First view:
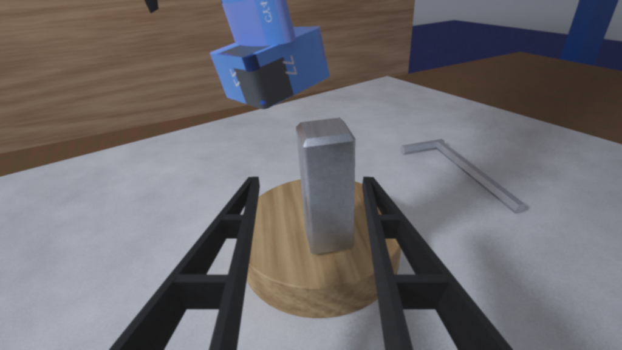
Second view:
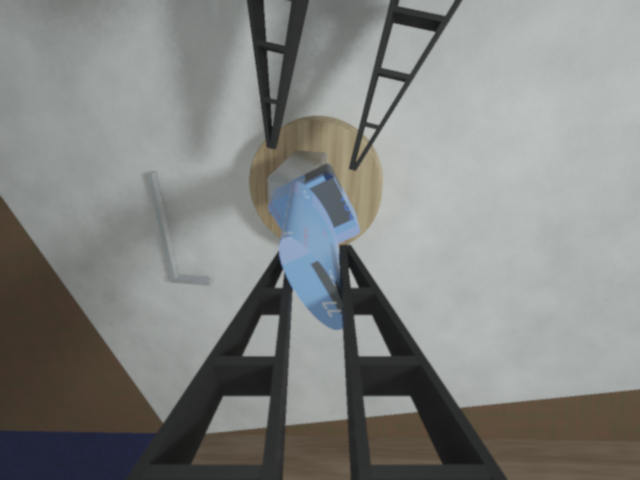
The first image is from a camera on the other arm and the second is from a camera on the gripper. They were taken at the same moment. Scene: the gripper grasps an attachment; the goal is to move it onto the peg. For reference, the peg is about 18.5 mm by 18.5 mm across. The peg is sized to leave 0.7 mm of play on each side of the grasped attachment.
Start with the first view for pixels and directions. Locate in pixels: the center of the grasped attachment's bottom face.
(276, 87)
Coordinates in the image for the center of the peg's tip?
(324, 127)
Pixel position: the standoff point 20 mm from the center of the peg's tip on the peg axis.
(321, 69)
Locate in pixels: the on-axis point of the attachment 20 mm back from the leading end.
(255, 16)
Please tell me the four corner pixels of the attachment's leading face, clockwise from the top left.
(225, 97), (286, 69), (332, 76), (264, 110)
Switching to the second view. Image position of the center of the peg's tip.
(287, 199)
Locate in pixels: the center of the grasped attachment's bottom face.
(314, 204)
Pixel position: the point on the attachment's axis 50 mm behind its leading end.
(314, 274)
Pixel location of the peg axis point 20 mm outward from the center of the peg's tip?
(274, 217)
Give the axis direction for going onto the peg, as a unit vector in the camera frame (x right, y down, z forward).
[0.18, -0.44, 0.88]
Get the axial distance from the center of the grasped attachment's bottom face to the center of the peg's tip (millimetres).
18 mm
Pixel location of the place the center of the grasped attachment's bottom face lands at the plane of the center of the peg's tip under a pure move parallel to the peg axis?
(322, 189)
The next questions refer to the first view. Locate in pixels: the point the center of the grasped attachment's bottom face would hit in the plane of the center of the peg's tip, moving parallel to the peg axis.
(283, 139)
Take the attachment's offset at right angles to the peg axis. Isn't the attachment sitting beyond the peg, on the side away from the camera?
No
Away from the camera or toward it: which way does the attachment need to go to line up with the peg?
away
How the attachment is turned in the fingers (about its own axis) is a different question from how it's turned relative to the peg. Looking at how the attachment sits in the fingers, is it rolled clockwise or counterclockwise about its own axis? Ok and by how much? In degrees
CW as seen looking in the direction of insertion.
Counterclockwise, 27 degrees
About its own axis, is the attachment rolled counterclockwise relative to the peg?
Yes
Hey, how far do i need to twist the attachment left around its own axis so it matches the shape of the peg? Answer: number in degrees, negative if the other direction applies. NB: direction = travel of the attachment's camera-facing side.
29
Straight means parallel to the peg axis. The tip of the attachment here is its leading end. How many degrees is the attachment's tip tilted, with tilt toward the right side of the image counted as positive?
10°
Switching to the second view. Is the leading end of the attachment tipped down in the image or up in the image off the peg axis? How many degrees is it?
0 degrees
